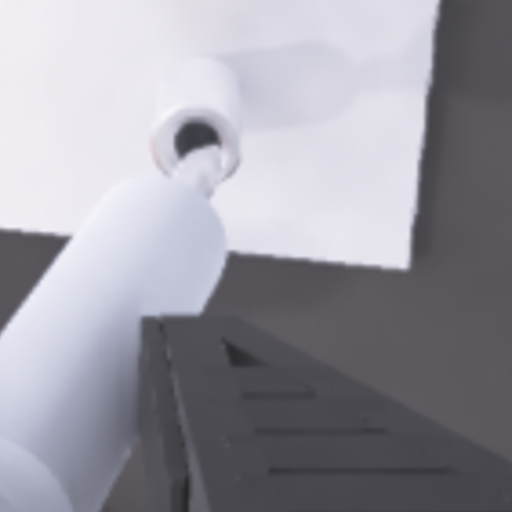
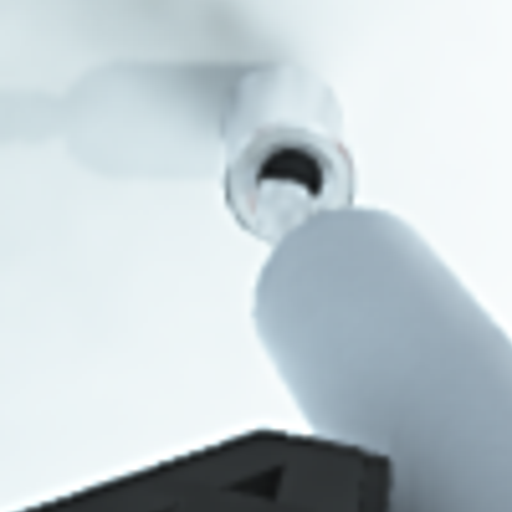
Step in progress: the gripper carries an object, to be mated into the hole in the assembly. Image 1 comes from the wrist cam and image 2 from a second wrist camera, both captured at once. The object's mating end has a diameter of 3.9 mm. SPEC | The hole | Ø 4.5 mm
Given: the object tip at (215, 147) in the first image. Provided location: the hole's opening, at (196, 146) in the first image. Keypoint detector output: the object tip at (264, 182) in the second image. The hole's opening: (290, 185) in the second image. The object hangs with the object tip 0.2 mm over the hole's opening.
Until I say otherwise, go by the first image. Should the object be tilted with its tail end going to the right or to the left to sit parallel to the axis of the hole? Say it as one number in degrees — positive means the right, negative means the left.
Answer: 11.3

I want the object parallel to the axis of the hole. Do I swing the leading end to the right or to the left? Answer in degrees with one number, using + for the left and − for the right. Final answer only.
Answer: 11.3

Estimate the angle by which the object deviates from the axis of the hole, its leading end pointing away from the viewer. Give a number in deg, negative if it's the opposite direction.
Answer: -2.2

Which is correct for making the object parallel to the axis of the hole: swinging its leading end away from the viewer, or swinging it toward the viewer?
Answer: away

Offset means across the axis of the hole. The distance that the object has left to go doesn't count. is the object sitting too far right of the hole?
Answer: yes

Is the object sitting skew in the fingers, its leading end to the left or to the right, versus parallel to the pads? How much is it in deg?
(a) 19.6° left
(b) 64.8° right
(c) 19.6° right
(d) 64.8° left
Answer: c
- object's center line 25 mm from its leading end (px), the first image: (145, 260)
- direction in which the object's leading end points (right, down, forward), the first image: [0.35, -0.26, 0.90]
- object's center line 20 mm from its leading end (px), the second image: (344, 294)
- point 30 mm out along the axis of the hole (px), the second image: (316, 365)
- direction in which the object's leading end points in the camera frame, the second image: [-0.32, -0.25, 0.91]
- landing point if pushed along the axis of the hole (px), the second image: (263, 181)
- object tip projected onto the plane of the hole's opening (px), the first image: (216, 146)

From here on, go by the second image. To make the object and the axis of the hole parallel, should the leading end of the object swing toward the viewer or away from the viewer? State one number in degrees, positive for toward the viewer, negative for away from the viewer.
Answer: -2.3
